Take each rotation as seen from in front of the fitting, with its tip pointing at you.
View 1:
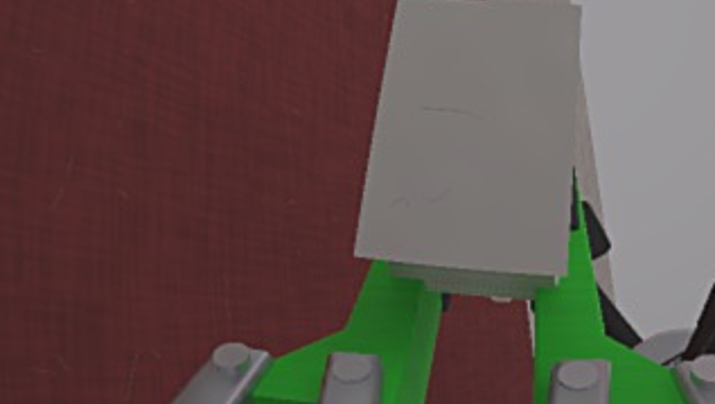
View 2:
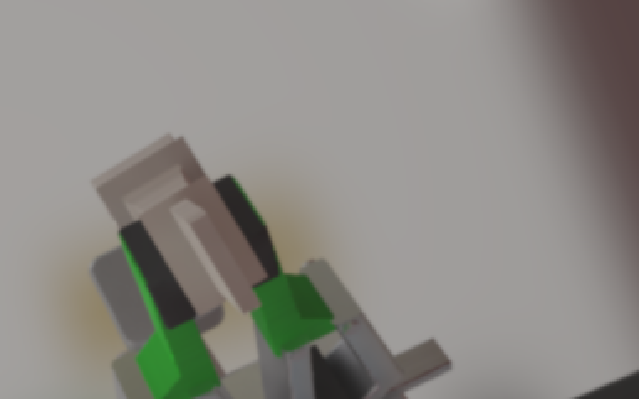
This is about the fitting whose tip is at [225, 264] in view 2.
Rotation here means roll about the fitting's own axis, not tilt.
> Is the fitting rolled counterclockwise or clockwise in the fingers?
counterclockwise
